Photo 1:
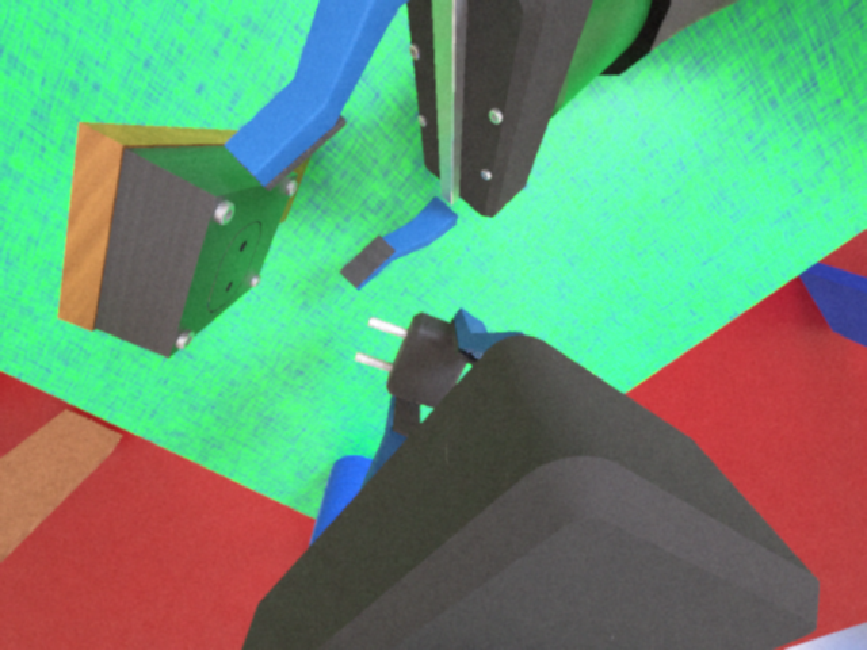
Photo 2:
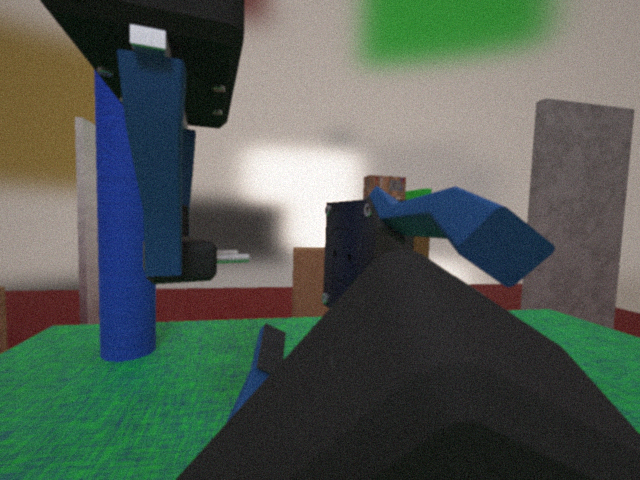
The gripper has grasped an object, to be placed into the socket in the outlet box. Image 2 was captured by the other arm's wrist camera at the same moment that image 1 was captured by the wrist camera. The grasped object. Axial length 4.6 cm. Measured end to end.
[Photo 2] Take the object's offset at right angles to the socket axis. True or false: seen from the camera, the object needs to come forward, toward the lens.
True
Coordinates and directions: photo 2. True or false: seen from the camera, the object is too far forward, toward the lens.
False
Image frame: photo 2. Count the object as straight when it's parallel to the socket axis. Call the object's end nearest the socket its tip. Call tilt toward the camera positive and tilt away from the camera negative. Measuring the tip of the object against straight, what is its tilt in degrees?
-8°
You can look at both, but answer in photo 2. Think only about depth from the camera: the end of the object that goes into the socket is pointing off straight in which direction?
Away from the camera
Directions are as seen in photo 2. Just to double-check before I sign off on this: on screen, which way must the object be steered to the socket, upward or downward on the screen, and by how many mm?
Downward, 1.0 mm
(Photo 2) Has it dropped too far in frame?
No
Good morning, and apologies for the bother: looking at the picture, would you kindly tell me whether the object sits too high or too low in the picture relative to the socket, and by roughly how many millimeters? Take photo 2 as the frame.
Too high, by 1.0 mm
